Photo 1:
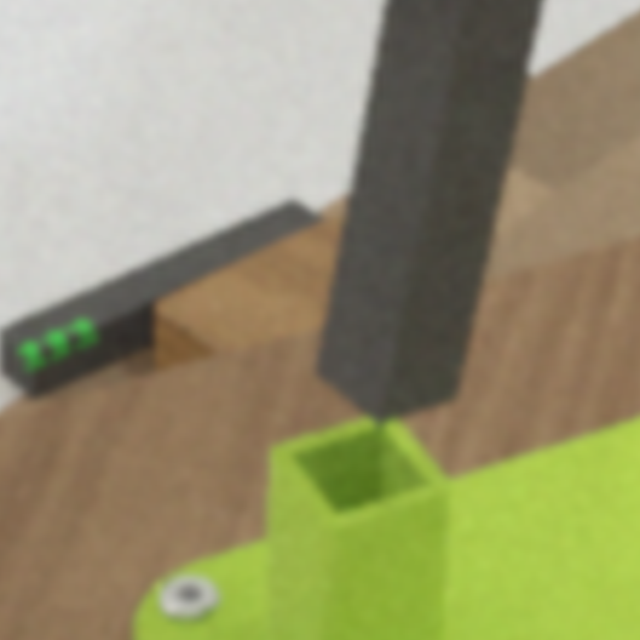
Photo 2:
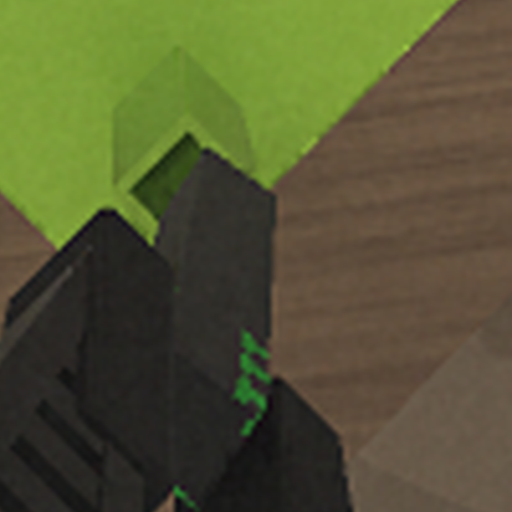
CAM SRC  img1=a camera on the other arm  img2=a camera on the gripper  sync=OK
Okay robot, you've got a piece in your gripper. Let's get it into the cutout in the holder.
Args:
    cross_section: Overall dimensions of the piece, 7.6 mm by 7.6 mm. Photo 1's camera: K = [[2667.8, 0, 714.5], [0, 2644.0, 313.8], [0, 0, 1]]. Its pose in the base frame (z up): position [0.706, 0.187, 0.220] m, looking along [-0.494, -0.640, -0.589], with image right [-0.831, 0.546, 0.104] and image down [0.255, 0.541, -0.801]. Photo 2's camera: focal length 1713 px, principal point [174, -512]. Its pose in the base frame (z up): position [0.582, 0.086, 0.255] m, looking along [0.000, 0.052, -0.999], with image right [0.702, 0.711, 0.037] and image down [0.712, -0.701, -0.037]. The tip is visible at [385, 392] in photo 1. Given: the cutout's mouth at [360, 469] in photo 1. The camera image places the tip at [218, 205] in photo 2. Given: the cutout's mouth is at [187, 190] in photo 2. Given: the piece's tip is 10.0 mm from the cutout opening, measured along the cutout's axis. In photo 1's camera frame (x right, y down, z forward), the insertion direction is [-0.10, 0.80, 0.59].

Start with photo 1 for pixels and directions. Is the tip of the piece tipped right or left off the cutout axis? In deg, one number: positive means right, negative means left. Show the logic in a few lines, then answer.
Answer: Tip at [385, 392]
30 mm back along its center line: [457, 34]
If it were straight, that would be at [398, 44]
The difference has a component of 58.9 px right
At about 14.91 px/mm, that's 58.9 / 14.91 = 4.0 mm
Its back end leans asin(4.0 / 30) = 8° that way, so its tip points left
Final answer: -8

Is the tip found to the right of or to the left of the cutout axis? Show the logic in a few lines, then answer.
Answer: Tip at [385, 392], cutout at [360, 469]
Gap along the axis ≈ 10.0 mm
Pushed straight in, it lands at [380, 494]
Its miss has a component of 21.4 px right
Scale that way ≈ 13.22 px/mm
Offset = 21.4 / 13.22 = 1.6 mm
Final answer: right

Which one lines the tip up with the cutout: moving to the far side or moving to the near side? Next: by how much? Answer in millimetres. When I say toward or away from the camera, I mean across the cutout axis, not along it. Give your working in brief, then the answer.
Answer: Photo 1: tip at [385, 392], cutout at [360, 469]
Photo 2: tip at [218, 205], cutout at [187, 190]
Let g be the gap along the axis, d the offset away from photo 1's camera, and s the offset to the right in photo 1
s ≈ 1.6 mm
In photo 1 it looks 5.7 mm out along the axis: 0.77 g + 0.64 d = 5.7
In photo 2 it looks 2.7 mm across the axis (right is positive): -0.99 d - 0.16 s = 2.7
Solving: g = 9.9 mm, d = -3.0 mm
Final answer: 3.0 mm to the far side

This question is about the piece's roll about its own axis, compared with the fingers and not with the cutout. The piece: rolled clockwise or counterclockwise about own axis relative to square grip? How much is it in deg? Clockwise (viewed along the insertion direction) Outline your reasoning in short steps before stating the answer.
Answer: Across its tip, its midline runs from [357, 370] to [413, 415]
Square in the fingers, that would run from [364, 368] to [405, 417]
So it's rolled about 11° counterclockwise
Final answer: 11° counterclockwise

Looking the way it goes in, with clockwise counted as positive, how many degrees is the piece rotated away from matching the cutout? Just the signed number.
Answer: -11

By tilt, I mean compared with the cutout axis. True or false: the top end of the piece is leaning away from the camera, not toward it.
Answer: True

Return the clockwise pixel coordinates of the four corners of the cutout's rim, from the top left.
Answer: [289, 453], [383, 424], [432, 484], [337, 515]

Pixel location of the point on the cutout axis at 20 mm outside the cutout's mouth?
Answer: [367, 258]

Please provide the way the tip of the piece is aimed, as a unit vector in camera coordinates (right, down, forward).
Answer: [-0.23, 0.83, 0.51]

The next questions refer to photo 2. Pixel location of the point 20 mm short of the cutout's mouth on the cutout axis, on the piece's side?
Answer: [197, 278]

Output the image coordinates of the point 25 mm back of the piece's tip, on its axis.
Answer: [203, 293]

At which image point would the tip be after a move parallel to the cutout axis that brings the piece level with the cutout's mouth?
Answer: [212, 165]

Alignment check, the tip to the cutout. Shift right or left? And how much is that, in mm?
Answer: 2.8 mm left

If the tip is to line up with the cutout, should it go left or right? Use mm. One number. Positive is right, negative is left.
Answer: -2.8
